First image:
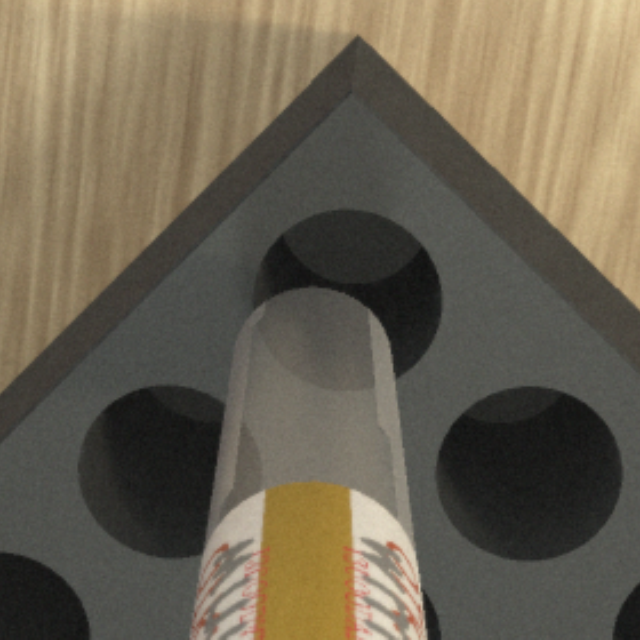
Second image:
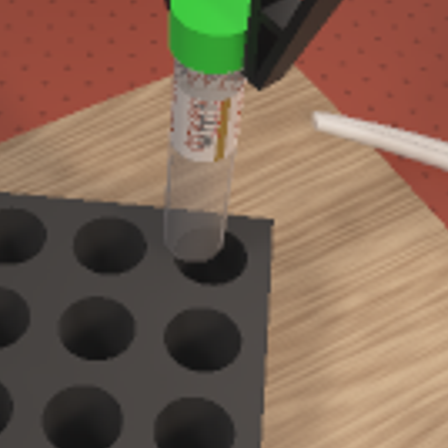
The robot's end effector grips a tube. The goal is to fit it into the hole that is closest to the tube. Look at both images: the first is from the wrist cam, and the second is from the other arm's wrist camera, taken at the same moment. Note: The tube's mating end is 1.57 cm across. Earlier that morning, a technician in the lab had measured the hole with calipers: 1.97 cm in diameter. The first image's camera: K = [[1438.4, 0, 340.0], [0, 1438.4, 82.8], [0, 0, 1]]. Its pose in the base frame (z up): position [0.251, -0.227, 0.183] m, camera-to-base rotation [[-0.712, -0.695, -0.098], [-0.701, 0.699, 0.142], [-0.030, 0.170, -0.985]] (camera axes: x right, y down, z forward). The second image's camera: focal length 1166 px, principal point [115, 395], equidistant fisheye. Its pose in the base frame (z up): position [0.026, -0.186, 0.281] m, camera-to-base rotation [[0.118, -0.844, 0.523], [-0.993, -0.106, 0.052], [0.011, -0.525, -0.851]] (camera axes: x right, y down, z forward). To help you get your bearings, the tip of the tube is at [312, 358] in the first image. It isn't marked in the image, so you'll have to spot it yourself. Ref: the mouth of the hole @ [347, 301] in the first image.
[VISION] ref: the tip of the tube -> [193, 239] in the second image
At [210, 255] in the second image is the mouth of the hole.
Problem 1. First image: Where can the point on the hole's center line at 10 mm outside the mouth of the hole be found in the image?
[344, 334]

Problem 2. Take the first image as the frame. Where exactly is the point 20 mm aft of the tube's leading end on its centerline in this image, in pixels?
[311, 450]

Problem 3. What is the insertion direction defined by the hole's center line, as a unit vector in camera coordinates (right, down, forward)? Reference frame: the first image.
[0.03, -0.17, 0.98]

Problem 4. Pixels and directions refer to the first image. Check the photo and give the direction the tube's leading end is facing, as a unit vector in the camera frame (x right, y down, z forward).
[-0.01, -0.21, 0.98]

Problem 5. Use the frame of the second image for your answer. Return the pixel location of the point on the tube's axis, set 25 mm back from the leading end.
[199, 178]

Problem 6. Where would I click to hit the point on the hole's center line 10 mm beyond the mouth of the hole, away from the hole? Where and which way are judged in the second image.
[213, 231]

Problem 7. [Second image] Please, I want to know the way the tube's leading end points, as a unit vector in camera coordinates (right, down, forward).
[-0.01, 0.47, 0.88]

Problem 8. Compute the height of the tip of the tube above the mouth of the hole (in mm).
6.4

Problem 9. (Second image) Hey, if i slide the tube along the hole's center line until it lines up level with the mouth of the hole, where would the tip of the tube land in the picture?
[191, 254]

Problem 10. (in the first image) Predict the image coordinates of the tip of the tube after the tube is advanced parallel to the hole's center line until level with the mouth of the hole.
[315, 336]

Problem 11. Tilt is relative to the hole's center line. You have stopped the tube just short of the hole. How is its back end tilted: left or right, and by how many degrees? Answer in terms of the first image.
Right, 3°

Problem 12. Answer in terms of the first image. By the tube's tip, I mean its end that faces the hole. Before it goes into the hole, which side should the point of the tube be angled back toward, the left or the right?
It should be angled back toward the right.

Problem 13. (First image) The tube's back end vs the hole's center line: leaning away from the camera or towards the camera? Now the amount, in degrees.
2° away

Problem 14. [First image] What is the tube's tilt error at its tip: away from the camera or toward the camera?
The tip is off by 2° toward the camera.

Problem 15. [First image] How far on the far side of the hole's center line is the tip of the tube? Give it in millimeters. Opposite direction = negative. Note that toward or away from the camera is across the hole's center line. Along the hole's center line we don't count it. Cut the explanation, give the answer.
4.1

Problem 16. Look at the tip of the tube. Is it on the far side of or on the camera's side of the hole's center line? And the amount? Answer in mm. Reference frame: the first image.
4.1 mm to the far side

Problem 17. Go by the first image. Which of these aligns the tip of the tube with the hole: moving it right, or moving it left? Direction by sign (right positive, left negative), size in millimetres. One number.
2.9

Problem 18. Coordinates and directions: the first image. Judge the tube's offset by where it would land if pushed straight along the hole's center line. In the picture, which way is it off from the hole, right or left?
left
